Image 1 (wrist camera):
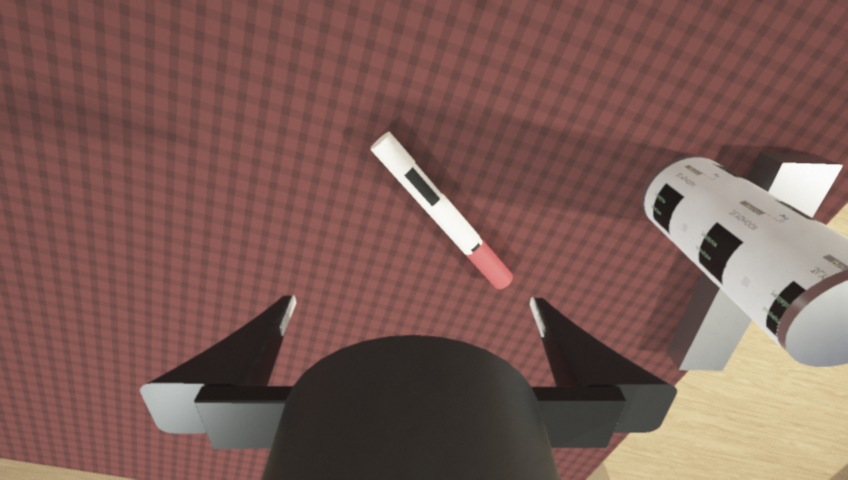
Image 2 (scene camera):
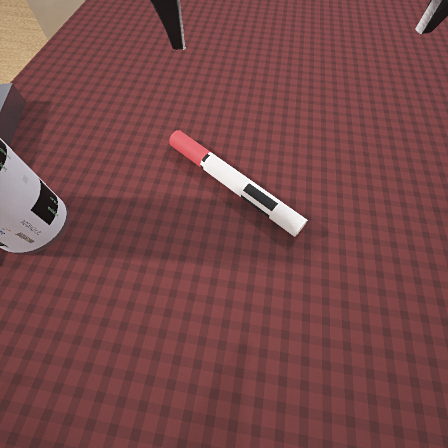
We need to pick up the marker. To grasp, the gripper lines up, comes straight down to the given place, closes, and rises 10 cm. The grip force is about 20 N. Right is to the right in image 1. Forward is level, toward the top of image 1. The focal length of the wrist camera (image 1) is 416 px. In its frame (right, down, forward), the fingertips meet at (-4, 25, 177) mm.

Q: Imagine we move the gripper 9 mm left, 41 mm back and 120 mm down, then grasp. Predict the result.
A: A finger hits the marker on the way in.
